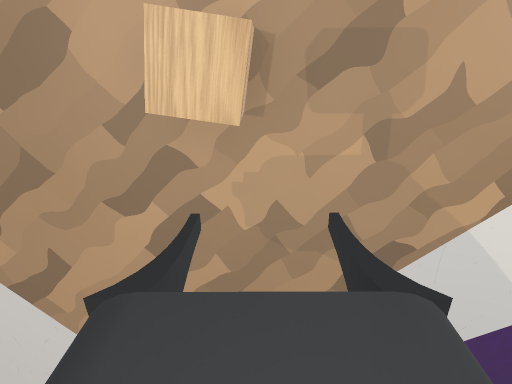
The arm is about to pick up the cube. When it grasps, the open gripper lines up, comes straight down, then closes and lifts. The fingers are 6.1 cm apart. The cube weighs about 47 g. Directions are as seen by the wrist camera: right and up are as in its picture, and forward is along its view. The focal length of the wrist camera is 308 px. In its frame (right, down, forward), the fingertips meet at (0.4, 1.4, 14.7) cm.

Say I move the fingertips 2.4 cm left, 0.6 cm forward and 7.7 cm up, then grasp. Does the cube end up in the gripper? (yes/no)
yes
